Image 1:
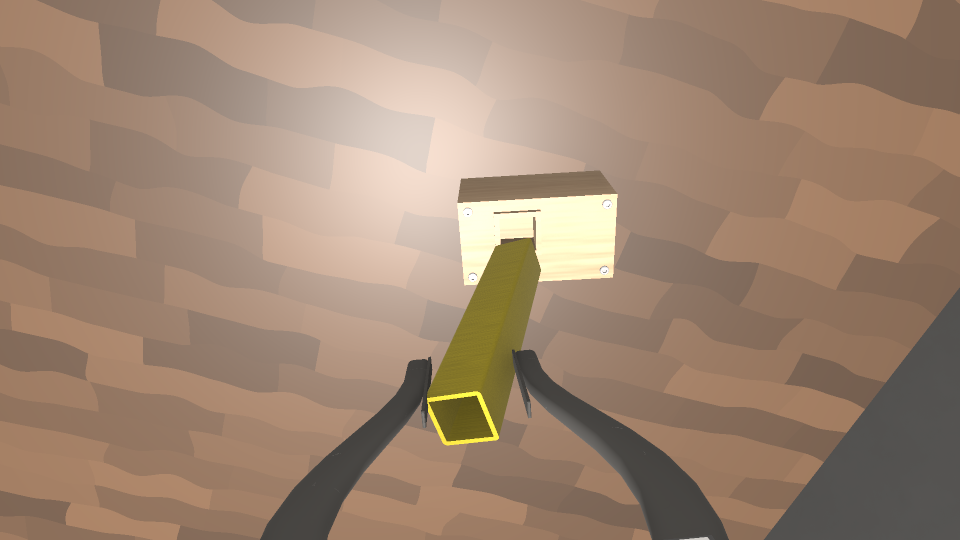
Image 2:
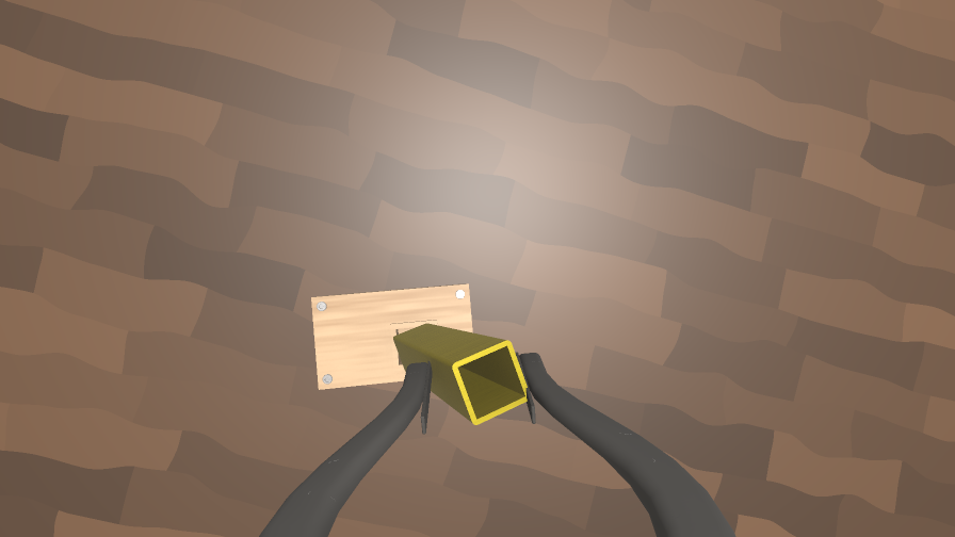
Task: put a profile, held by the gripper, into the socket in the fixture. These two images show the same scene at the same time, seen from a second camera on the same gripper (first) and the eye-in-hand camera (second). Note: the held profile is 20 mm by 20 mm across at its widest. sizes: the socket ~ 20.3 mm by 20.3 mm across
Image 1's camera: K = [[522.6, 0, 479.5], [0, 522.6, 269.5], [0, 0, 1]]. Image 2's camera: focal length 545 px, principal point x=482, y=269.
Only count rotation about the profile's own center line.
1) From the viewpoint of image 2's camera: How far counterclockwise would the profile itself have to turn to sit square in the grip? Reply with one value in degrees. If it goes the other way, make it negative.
-15.8
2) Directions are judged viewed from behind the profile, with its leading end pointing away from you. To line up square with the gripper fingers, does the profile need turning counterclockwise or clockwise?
clockwise
